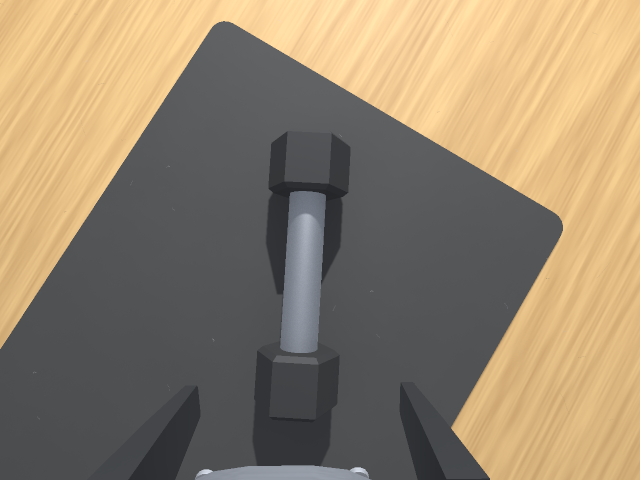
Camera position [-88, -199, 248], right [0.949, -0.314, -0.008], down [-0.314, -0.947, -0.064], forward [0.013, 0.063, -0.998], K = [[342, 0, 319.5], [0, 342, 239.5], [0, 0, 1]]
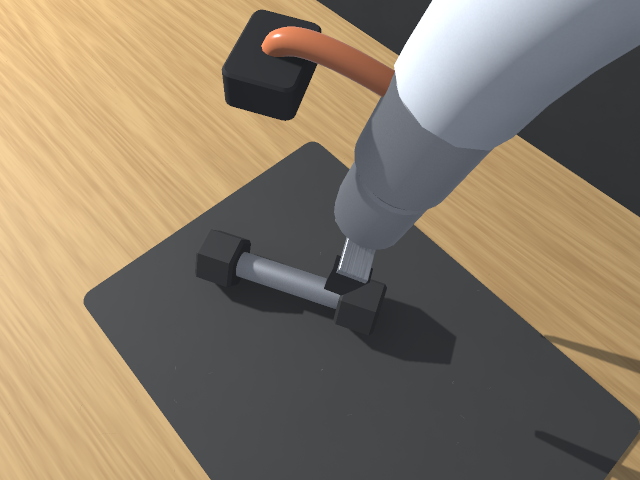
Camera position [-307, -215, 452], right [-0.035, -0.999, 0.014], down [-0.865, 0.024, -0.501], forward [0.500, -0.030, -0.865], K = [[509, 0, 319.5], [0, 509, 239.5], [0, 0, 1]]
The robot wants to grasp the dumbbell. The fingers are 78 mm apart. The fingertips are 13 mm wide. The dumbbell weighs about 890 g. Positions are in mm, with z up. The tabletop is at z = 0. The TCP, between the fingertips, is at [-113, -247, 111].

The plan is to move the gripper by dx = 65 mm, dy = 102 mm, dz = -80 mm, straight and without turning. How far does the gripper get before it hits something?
About 123 mm

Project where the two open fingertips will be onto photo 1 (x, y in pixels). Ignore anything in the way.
[294, 162] and [415, 159]

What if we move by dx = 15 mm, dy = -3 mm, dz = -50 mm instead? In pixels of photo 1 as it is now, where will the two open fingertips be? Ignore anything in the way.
[260, 359] and [406, 356]
